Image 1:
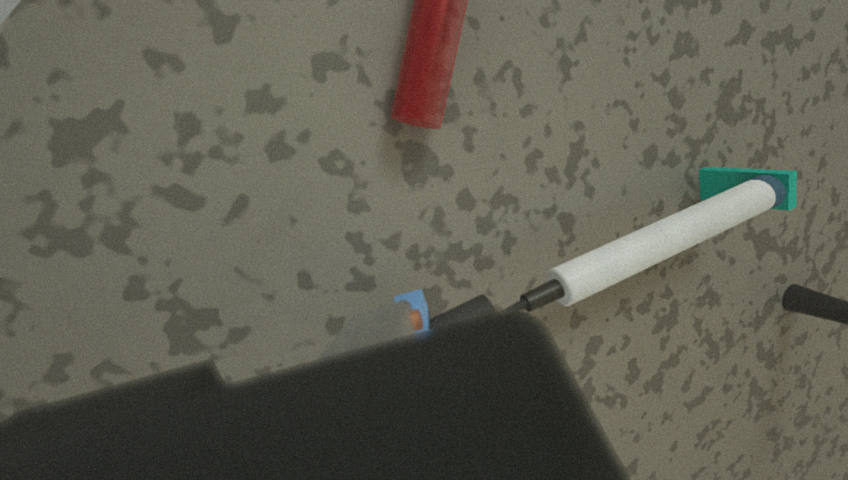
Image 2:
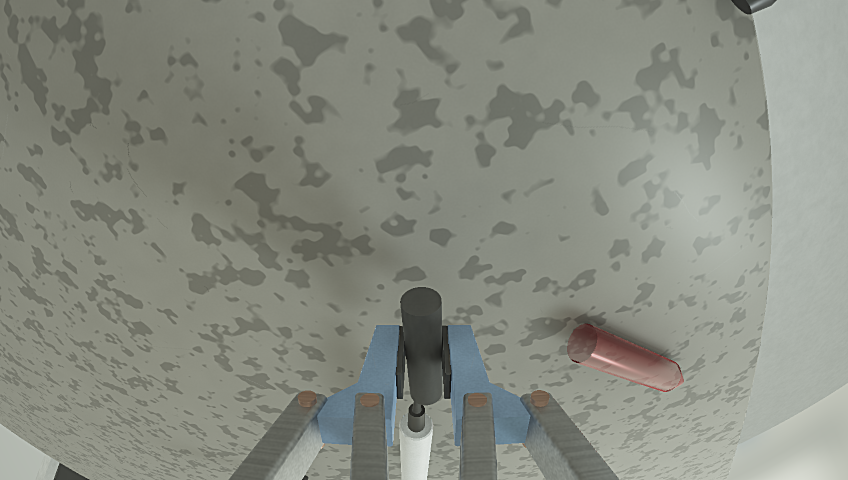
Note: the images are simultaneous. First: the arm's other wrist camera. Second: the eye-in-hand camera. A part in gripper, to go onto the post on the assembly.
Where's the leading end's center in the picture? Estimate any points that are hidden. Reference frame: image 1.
(490, 309)
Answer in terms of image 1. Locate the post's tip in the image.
(502, 313)
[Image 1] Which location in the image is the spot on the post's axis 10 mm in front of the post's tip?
(476, 325)
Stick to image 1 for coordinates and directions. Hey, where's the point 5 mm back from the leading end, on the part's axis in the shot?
(476, 316)
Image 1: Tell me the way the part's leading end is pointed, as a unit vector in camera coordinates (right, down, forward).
[0.90, -0.39, 0.19]
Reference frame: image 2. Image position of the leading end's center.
(426, 392)
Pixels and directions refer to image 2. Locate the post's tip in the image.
(417, 398)
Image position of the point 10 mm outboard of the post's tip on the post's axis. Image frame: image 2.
(417, 384)
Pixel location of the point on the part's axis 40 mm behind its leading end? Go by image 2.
(421, 315)
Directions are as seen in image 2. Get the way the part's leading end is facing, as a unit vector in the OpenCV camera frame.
[0.04, 0.80, 0.60]
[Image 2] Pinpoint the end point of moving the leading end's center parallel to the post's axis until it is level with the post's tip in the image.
(425, 397)
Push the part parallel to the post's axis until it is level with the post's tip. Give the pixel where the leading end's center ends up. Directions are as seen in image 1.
(500, 305)
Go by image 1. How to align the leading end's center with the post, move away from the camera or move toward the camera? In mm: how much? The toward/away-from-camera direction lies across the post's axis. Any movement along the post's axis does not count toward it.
Away, 1.1 mm
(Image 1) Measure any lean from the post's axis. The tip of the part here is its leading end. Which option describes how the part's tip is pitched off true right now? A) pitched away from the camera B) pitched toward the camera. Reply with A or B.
B
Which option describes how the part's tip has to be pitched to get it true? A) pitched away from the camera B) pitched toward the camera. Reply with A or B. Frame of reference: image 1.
A
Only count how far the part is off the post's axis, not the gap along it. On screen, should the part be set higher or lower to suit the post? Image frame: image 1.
lower
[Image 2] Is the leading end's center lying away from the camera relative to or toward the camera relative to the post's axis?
Away
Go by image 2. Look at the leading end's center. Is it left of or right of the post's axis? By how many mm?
Right, 3.0 mm
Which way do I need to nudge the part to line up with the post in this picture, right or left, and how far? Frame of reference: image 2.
Left, 3.0 mm
